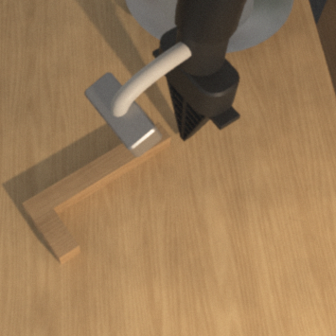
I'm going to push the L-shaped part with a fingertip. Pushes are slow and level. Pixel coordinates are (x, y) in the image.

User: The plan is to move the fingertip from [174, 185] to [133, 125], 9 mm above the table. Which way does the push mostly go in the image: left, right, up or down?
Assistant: up

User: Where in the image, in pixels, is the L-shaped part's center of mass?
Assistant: [90, 186]

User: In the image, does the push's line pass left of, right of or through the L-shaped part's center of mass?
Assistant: Right of it

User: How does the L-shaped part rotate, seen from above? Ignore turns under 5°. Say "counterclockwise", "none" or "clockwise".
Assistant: counterclockwise
